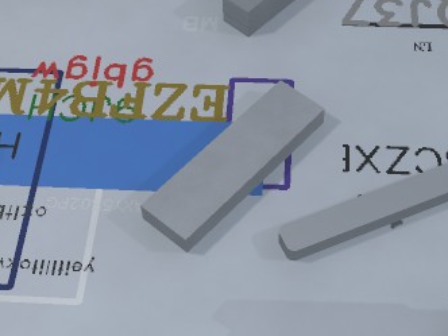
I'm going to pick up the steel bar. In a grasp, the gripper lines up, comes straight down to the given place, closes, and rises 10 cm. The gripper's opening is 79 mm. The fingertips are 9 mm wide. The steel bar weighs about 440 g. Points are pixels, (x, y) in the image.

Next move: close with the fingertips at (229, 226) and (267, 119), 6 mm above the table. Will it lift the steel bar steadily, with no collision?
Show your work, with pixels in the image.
Way in: a finger hits the steel bar at (260, 110).
Answer: No.
